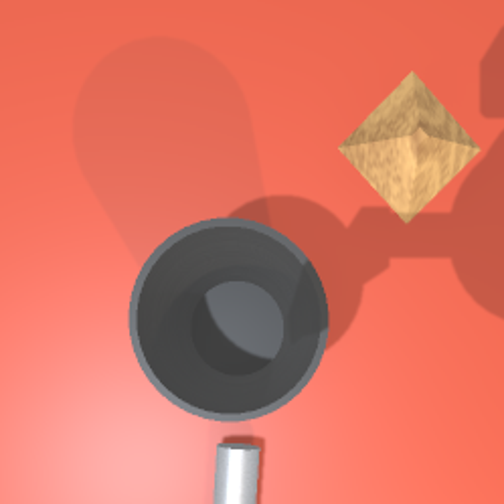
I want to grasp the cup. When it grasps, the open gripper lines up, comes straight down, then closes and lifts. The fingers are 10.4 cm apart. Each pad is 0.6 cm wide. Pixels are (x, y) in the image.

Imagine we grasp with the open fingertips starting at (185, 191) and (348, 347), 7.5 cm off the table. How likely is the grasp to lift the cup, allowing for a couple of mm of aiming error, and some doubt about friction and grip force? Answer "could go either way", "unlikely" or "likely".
could go either way
